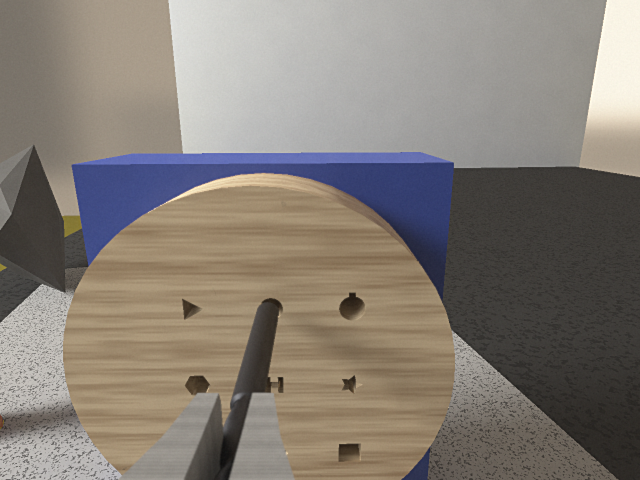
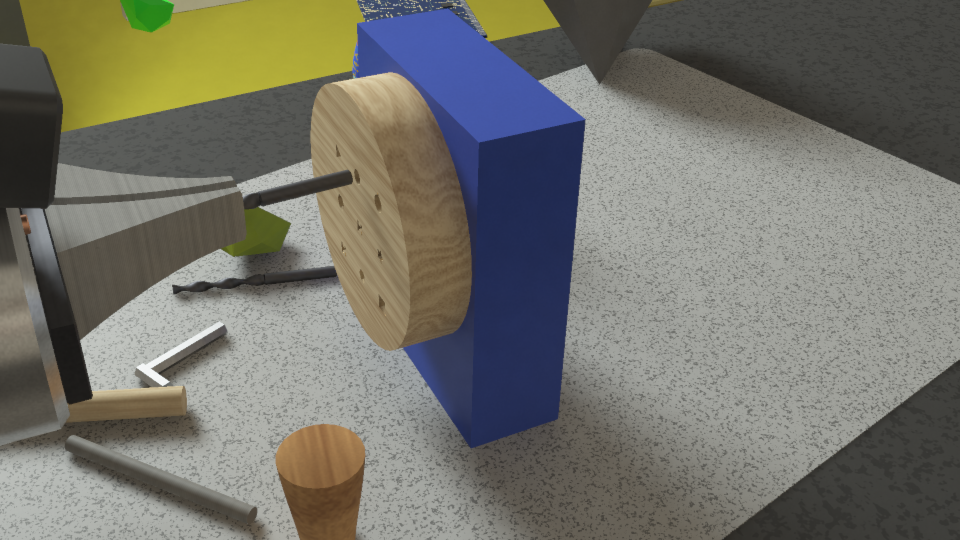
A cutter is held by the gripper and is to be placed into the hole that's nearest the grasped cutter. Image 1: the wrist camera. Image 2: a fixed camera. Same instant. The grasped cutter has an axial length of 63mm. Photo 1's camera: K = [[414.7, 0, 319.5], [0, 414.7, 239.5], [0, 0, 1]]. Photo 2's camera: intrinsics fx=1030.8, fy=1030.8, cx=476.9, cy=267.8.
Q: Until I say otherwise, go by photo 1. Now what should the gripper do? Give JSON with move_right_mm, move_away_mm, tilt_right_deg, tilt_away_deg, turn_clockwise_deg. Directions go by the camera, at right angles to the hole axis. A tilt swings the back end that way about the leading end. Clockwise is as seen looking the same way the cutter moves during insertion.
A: {"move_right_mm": 0.5, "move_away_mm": 0.2, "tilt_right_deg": -1, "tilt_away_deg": -1, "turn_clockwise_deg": 0}
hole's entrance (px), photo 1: [271, 308]
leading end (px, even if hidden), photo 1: [268, 311]
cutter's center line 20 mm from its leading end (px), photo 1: [254, 370]
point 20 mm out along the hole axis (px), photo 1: [257, 363]
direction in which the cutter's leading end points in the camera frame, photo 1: [-0.01, -0.30, 0.95]
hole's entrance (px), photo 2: [357, 176]
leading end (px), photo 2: [350, 176]
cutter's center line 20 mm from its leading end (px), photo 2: [286, 192]
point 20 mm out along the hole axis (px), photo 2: [293, 190]
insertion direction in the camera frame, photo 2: [0.90, -0.24, 0.37]
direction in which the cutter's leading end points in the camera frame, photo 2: [0.89, -0.27, 0.36]
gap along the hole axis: 1.9 mm
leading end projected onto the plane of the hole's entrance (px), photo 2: [356, 175]
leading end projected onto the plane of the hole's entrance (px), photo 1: [269, 307]
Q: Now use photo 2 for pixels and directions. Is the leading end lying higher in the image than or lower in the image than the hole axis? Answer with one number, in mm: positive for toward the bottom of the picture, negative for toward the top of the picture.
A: -0.5
